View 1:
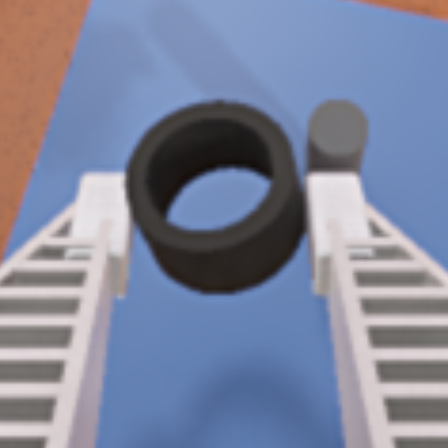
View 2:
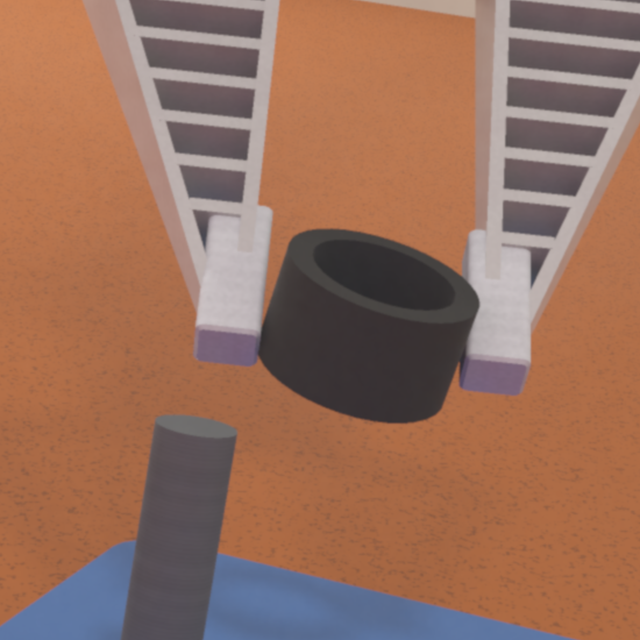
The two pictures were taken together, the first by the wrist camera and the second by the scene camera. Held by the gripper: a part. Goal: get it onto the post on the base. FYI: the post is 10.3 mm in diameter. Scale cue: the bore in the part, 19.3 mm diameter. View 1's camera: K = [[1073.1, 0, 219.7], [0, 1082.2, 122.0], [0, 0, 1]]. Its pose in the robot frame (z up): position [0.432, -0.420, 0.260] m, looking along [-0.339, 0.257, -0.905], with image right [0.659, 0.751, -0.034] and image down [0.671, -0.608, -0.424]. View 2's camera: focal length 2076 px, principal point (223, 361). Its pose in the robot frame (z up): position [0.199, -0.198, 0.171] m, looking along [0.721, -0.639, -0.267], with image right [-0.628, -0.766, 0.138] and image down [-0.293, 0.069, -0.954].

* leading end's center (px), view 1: (226, 221)
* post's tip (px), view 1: (338, 127)
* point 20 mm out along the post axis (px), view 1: (344, 79)
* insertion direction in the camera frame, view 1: [0.05, 0.36, 0.93]
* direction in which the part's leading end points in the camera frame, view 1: [0.18, 0.56, 0.81]
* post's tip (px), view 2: (196, 426)
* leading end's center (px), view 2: (349, 373)
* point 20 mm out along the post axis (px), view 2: (222, 268)
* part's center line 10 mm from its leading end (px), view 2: (372, 306)
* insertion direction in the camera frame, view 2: [-0.16, 0.97, 0.20]
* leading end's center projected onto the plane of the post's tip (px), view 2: (341, 417)
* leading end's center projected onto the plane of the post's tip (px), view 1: (228, 231)
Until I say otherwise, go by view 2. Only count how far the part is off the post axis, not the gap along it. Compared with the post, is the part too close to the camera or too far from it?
Too far
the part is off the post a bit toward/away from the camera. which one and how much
away, 18.5 mm
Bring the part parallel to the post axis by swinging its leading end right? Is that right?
yes
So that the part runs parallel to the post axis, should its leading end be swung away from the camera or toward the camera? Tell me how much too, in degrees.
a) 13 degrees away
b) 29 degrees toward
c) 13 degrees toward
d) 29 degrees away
c
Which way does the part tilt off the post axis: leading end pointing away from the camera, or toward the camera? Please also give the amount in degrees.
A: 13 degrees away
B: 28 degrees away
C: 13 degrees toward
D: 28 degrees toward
A
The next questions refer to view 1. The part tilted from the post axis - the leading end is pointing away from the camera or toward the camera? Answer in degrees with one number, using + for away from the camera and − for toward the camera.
-13
